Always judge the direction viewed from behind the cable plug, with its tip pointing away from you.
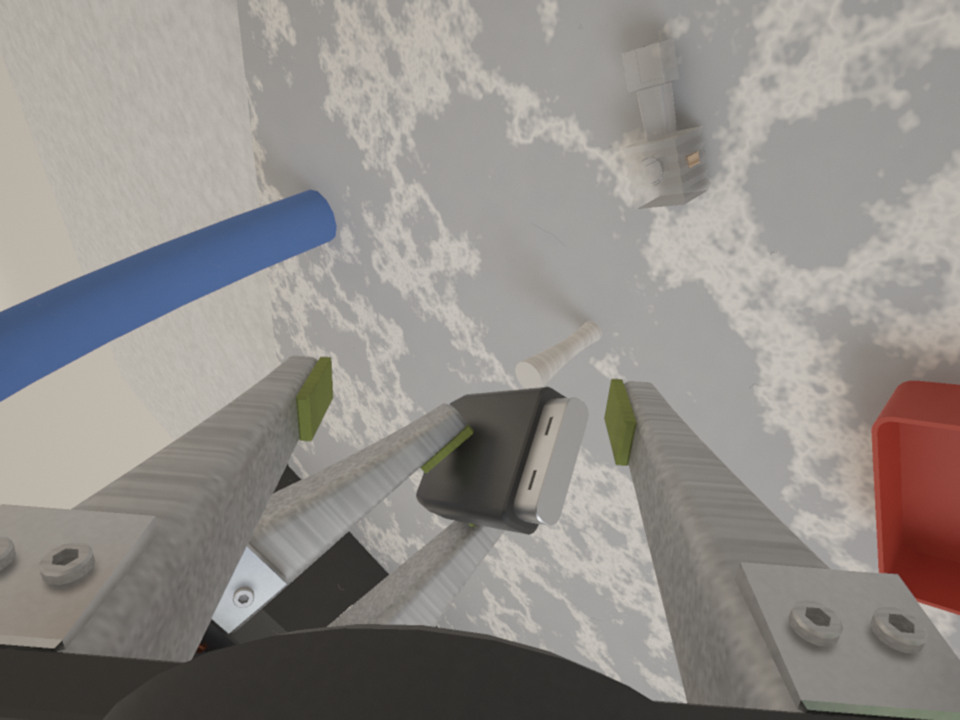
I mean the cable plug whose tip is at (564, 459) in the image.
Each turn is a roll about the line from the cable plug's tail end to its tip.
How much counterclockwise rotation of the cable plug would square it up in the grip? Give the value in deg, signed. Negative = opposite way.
22
